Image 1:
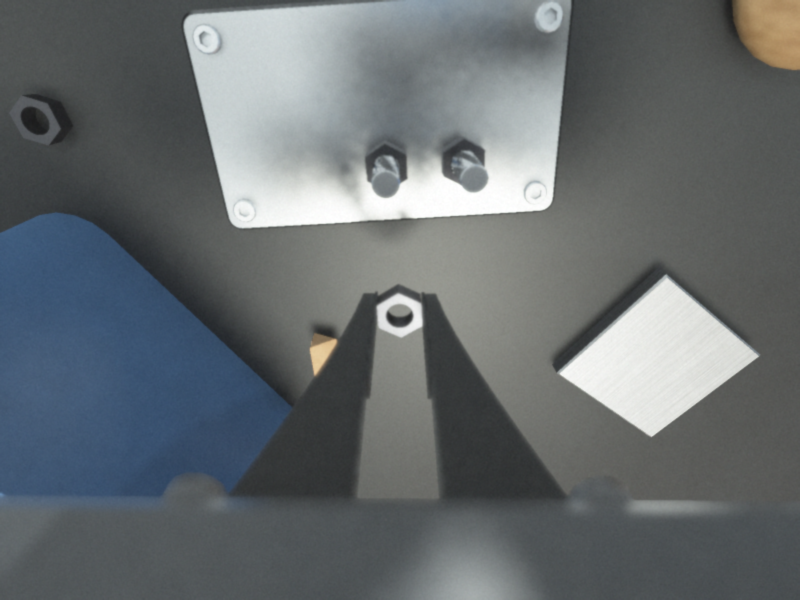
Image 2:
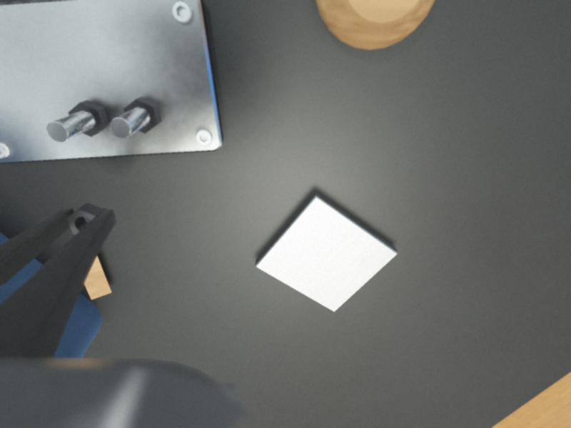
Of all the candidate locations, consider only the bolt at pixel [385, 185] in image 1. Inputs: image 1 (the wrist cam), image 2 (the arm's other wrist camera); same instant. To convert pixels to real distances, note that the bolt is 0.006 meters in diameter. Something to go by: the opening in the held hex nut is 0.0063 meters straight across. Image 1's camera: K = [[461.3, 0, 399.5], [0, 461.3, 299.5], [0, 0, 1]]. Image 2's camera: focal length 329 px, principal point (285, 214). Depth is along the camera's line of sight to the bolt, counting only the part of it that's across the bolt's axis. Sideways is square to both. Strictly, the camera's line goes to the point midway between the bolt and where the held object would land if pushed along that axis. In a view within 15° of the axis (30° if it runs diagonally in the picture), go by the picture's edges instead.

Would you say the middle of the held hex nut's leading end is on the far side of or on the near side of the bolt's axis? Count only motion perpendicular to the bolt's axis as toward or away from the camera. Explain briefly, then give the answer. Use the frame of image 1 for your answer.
Image 1: leading end at (399, 304), bolt at (385, 185)
Image 2: leading end at (93, 217), bolt at (57, 132)
Let g be the gap along the axis, d the offset away from image 1's camera, and s the offset to the right in image 1
s ≈ 2.9 mm
In image 1 it looks 26.4 mm out along the axis: 0.24 g + 0.97 d - 0.06 s = 26.4
In image 2 it looks 5.7 mm out along the axis: 0.58 g + 0.28 d - 0.76 s = 5.7
Solving: g = 0.5 mm, d = 27.3 mm
So: Far side

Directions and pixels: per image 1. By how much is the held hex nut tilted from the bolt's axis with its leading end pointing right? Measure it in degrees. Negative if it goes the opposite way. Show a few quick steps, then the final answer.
Leading end at (399, 304)
10 mm back along its center line: (399, 327)
If it were straight, that would be at (400, 327)
The difference has a component of 0.8 px left
At about 4.76 px/mm, that's 0.8 / 4.76 = 0.2 mm
Its tail end leans asin(0.2 / 10) = 1° that way, so its leading end points right
So: 1

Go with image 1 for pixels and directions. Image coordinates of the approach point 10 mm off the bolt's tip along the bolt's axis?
(385, 199)

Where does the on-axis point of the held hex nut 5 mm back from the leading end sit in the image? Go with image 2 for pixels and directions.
(85, 225)

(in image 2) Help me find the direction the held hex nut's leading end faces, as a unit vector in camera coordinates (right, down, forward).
[0.00, -0.47, 0.88]

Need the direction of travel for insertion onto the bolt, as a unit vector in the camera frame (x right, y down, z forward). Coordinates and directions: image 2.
[-0.01, -0.47, 0.88]

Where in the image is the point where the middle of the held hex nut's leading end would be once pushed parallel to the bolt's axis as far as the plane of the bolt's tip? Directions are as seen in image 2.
(93, 217)

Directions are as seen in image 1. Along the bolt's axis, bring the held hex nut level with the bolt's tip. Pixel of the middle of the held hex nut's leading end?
(399, 304)
